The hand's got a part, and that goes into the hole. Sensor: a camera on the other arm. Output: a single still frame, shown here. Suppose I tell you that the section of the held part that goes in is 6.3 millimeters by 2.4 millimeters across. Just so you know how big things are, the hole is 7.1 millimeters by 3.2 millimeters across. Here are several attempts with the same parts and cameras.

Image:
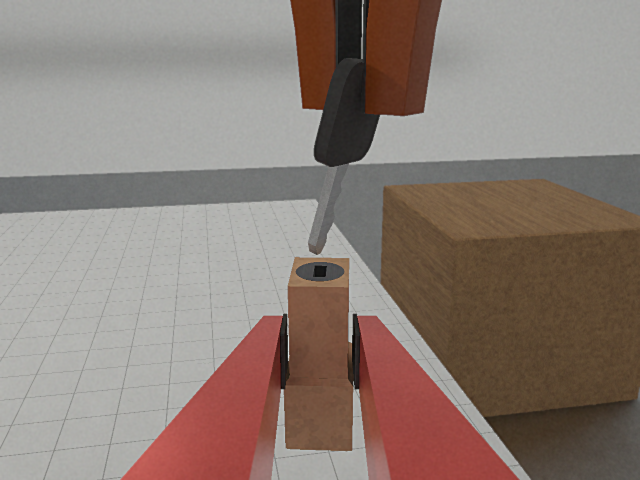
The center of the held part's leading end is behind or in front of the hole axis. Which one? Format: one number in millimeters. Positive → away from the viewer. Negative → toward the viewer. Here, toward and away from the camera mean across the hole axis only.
1.7
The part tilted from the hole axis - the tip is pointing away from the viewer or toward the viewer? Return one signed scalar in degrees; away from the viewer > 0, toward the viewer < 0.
2

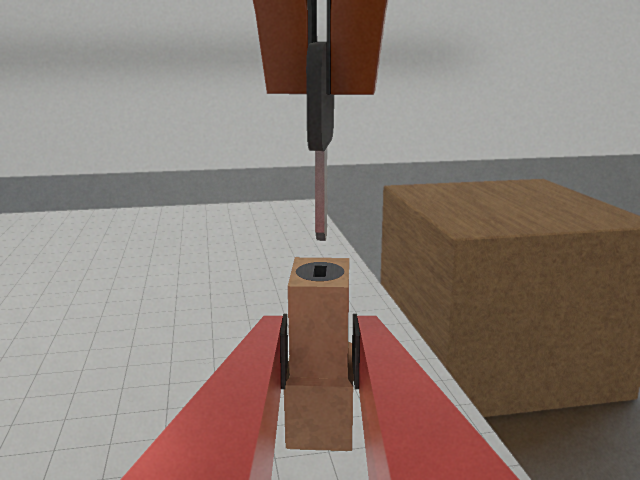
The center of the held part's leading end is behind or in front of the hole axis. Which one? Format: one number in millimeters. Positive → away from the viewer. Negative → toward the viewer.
5.0
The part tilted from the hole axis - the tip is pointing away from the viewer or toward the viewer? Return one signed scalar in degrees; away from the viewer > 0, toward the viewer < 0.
-1

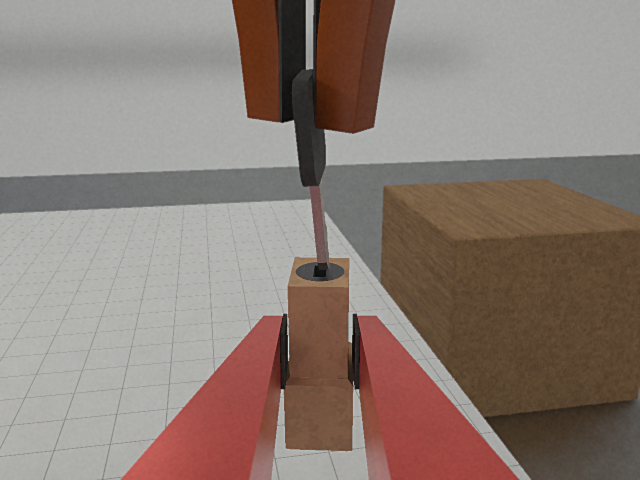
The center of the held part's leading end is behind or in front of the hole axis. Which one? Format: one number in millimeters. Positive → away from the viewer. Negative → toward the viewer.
0.6
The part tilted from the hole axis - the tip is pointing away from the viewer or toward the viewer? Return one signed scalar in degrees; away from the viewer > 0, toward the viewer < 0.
3
